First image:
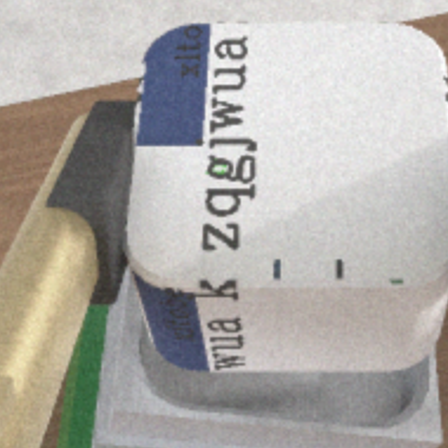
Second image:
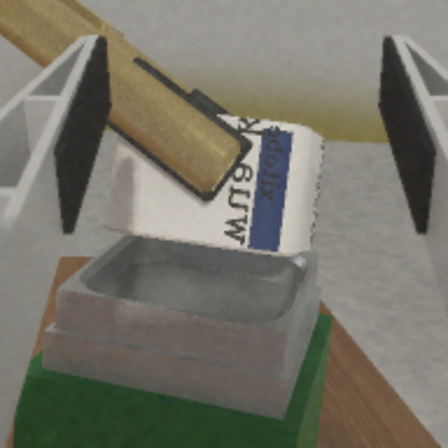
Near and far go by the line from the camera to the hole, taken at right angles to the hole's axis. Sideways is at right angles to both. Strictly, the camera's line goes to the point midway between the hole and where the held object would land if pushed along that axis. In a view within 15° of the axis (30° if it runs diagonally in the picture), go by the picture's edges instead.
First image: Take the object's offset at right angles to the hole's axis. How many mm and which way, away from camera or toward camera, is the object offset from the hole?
2 mm away from the camera.
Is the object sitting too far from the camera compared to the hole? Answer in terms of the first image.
Yes
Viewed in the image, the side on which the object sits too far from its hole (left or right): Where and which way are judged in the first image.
Left
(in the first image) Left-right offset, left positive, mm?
2 mm
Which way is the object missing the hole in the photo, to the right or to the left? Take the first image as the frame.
It's missing it to the left.
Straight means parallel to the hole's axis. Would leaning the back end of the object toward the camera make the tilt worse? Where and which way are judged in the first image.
Yes
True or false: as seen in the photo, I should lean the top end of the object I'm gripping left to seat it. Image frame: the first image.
False
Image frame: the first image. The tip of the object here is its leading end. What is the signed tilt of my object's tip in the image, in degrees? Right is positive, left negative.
13°
